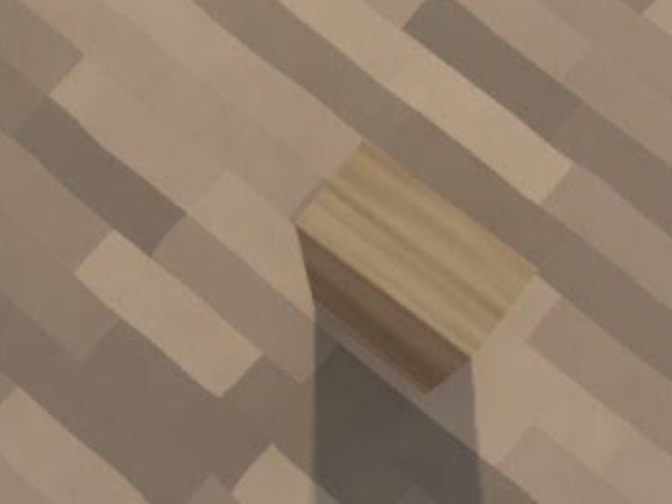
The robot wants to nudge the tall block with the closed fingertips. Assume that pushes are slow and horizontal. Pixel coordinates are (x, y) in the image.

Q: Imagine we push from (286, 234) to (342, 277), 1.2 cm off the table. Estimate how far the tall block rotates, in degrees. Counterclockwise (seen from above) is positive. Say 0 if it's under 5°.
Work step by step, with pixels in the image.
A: In the image, it goes mostly right.
The center of mass is at (401, 292). Projected to the push's height, it's at (393, 317).
The push's line passes through the center of mass.
Pushing right, through the center of mass, slides it with almost no turn.
Answer: 0
